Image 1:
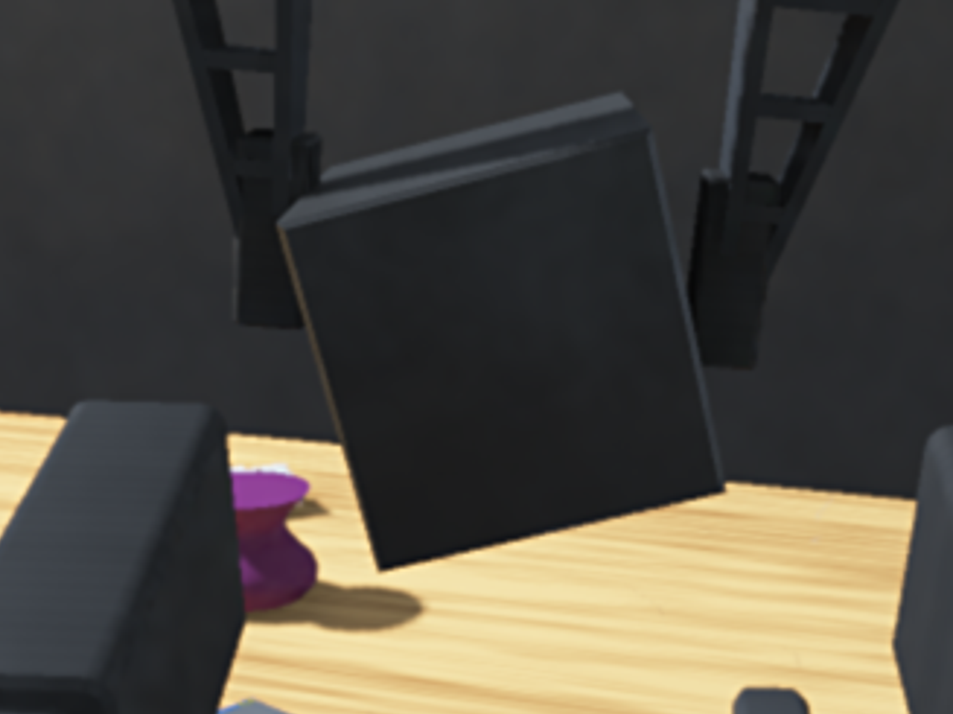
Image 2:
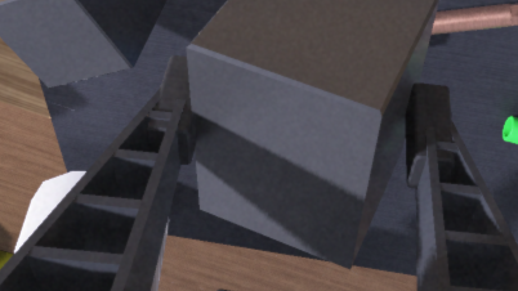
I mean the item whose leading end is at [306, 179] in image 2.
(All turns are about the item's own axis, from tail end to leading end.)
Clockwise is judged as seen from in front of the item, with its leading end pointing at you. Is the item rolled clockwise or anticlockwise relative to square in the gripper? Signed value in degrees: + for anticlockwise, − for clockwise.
+19
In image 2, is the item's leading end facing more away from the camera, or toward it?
away
